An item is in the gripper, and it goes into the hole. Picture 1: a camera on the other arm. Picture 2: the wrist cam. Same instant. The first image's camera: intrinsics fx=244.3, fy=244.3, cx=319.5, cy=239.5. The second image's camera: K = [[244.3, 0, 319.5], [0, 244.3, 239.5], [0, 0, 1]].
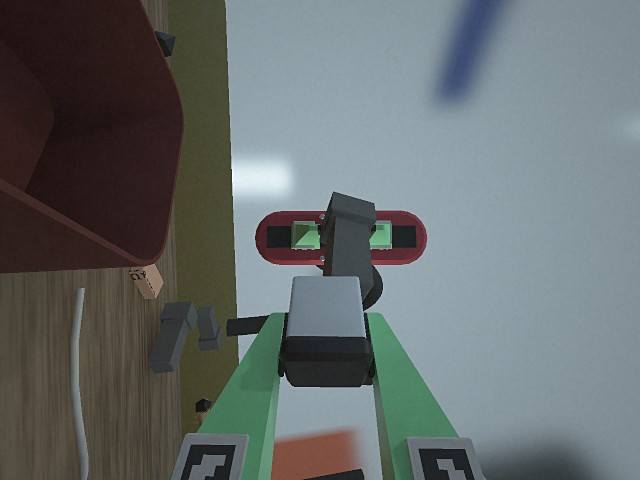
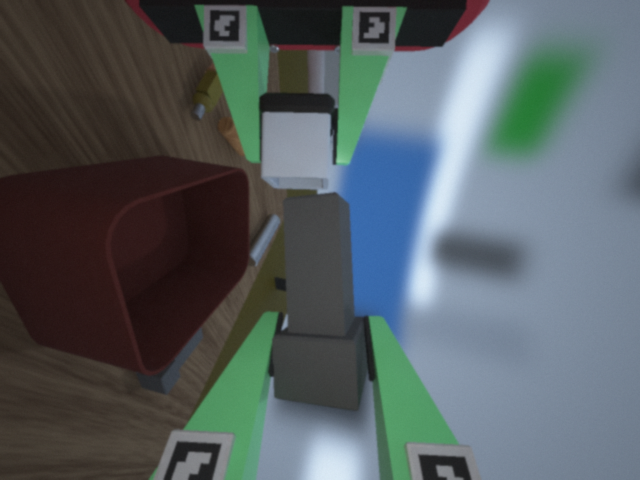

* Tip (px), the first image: [345, 294]
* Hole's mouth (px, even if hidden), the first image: [325, 295]
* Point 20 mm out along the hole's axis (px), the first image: [325, 261]
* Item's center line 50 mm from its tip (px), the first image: [346, 233]
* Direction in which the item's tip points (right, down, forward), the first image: [-0.09, 0.64, -0.77]
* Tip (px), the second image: [318, 199]
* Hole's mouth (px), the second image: [298, 183]
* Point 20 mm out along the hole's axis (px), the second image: [296, 227]
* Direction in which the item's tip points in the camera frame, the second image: [-0.04, -1.00, 0.04]
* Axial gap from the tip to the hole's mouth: 8.4 mm
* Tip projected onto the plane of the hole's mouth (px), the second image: [319, 178]
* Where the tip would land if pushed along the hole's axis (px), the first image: [346, 308]
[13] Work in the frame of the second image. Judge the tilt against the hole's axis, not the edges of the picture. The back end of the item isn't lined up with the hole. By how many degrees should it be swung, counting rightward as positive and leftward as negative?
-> -4.0°
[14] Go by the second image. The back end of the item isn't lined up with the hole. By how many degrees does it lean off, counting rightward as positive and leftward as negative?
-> +4.0°
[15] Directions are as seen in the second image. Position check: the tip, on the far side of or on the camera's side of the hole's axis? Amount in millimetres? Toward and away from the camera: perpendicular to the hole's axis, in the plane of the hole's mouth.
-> Camera's side, 12.4 mm
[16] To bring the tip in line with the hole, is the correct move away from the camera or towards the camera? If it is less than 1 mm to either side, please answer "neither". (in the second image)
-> Away
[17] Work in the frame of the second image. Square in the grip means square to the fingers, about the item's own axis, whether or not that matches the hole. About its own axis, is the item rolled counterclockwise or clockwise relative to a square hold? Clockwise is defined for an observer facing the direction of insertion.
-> Counterclockwise
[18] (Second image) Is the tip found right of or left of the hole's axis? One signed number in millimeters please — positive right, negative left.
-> 9.1
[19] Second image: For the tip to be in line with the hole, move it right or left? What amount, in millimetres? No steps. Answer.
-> Left, 9.1 mm
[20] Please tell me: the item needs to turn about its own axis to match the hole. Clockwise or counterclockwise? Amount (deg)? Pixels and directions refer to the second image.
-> Clockwise, 15.8°
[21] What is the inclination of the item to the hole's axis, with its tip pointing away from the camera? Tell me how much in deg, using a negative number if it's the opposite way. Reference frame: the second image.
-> 4.5
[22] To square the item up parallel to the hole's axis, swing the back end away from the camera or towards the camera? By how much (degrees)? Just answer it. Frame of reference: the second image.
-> Away, 4.5°
